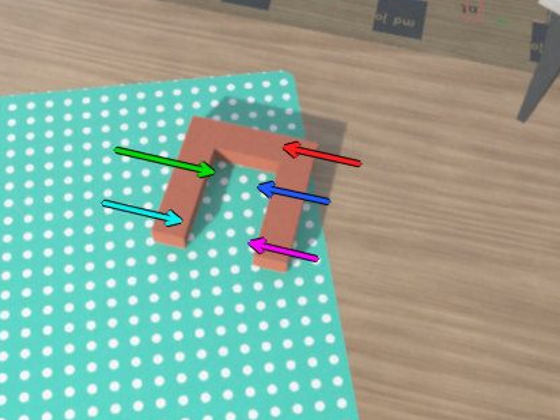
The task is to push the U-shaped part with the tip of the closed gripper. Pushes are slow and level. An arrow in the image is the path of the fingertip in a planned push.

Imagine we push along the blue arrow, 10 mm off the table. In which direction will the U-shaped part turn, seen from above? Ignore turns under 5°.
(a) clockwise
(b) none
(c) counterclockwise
b
